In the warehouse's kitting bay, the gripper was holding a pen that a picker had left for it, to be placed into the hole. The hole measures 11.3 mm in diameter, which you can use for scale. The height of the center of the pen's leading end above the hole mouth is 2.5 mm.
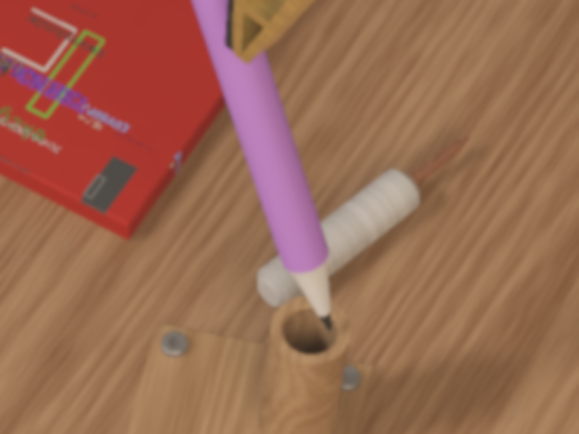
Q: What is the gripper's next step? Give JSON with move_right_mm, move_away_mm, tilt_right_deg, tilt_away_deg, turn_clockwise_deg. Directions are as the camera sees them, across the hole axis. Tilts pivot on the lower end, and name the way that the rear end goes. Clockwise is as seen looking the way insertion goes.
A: {"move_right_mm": -3.9, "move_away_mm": 0.7, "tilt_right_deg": 20, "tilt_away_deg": -13, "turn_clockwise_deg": 0}
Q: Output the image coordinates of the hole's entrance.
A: x=310, y=329
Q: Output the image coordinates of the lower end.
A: x=329, y=328
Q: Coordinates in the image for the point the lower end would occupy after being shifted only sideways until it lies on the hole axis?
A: x=311, y=323
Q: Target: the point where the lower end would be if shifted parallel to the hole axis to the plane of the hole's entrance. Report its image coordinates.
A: x=328, y=335
